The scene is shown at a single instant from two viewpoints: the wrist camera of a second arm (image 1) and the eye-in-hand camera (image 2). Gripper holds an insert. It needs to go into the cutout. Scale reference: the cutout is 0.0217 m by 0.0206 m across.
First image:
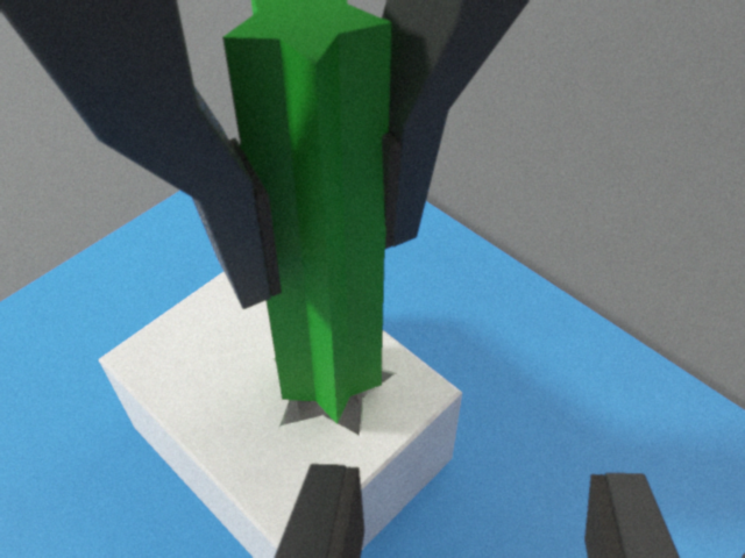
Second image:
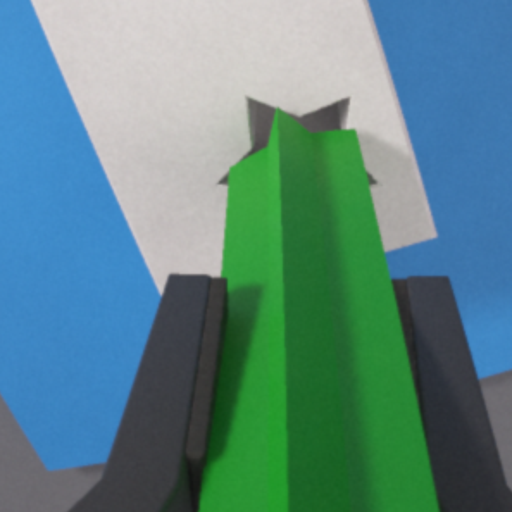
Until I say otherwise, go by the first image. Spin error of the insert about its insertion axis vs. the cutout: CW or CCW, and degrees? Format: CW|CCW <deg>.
CW 18
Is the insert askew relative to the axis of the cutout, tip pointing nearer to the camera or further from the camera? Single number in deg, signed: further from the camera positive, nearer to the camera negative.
-1
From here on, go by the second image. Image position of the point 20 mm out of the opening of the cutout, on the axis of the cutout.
(300, 239)
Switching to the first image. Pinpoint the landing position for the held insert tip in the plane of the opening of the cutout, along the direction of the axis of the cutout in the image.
(330, 383)
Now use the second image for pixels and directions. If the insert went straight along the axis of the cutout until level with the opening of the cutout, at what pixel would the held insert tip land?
(298, 161)
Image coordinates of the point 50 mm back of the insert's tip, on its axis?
(317, 427)
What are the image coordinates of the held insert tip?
(298, 166)
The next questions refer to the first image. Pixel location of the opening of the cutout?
(330, 383)
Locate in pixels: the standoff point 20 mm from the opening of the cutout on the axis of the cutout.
(323, 315)
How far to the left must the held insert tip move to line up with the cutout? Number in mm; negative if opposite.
0.0
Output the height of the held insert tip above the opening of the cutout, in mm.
1.4 mm
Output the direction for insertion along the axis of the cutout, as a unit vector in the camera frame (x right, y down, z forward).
[0.01, 0.63, 0.77]
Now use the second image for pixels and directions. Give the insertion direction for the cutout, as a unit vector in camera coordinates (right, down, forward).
[0.10, -0.33, 0.94]
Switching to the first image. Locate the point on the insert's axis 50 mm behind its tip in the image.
(314, 158)
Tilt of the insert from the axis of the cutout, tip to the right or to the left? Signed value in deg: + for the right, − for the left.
-1
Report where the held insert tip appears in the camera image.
(329, 379)
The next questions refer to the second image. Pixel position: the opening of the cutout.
(298, 161)
